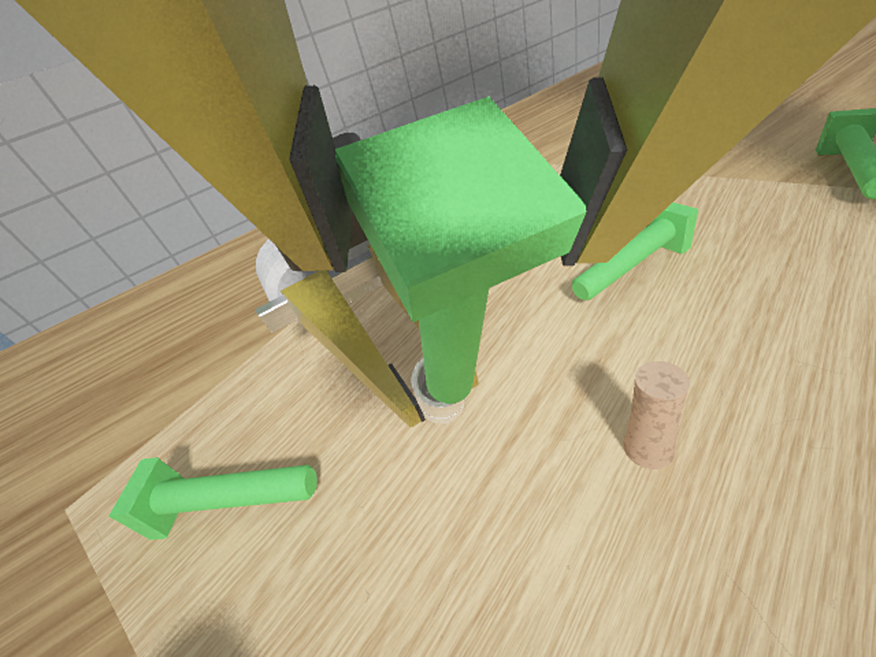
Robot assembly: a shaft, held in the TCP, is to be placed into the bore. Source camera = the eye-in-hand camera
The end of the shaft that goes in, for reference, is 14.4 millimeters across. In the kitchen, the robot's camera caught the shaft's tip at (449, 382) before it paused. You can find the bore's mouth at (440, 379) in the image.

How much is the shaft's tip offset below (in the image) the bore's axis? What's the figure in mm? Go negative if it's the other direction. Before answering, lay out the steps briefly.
Tip at (449, 382), bore at (440, 379)
Gap along the axis ≈ 5.5 mm
Pushed straight in, it lands at (449, 386)
Its miss has a component of 7.9 px toward the bottom of the picture
Scale that way ≈ 3.03 px/mm
Offset = 7.9 / 3.03 = 2.6 mm
Final answer: 2.6
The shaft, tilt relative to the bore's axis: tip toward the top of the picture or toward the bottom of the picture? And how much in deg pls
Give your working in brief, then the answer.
Tip at (449, 382)
50 mm back along its center line: (451, 300)
If it were straight, that would be at (451, 323)
The difference has a component of 23.1 px toward the top of the picture
At about 4.52 px/mm, that's 23.1 / 4.52 = 5.1 mm
Its back end leans asin(5.1 / 50) = 6° that way, so its tip points toward the bottom of the picture
Final answer: 6° down
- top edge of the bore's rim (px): (440, 357)
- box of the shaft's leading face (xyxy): [431, 366, 467, 400]
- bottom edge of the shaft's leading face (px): (449, 400)
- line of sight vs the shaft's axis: 20°
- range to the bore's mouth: 13.9 cm
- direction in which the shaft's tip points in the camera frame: [0.01, 0.46, 0.89]
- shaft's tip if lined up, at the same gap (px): (439, 374)
